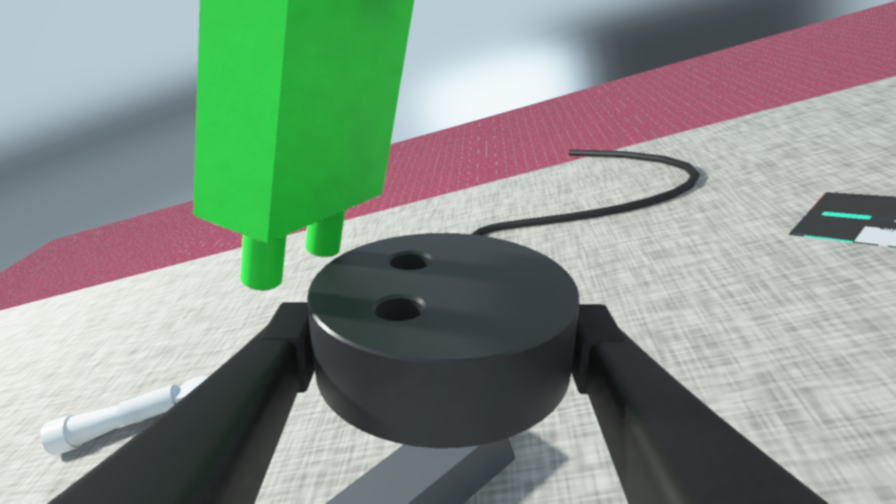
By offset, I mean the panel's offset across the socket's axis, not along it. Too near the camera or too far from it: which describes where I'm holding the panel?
Too far from it.
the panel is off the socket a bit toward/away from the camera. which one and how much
away, 6.8 mm
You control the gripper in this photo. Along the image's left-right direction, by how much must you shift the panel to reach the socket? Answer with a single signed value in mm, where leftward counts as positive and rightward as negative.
-19.6 mm
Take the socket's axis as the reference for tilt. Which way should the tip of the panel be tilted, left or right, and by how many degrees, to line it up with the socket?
Right, 11 degrees
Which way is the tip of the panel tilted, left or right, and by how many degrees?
Left, 11 degrees
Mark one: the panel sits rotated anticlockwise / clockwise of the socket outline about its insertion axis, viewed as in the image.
clockwise
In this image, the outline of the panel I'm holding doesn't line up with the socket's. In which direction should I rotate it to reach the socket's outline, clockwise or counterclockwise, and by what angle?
Counterclockwise, 20°.
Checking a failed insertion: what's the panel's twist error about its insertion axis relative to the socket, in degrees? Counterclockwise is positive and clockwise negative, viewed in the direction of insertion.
-20°
